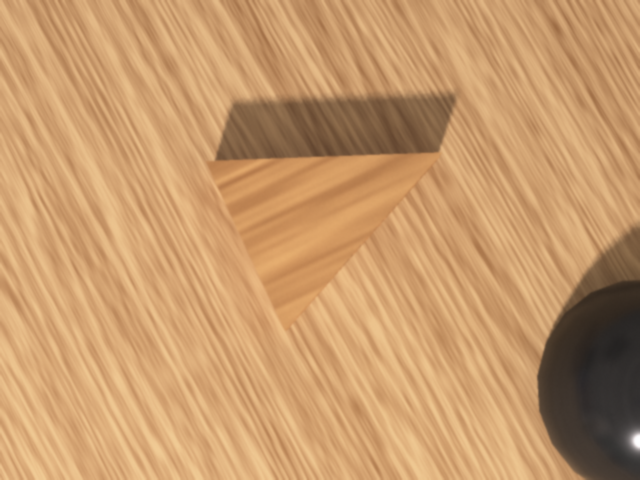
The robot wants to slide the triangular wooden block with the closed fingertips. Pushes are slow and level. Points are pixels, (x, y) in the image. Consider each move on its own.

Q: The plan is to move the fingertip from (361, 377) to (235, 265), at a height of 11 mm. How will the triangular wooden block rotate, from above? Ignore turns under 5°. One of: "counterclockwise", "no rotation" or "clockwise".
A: clockwise

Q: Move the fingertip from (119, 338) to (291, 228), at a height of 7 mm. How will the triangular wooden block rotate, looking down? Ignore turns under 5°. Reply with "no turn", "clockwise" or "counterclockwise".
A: no turn

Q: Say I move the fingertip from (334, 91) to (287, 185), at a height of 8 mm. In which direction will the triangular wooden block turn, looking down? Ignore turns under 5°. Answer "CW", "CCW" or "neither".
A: CCW
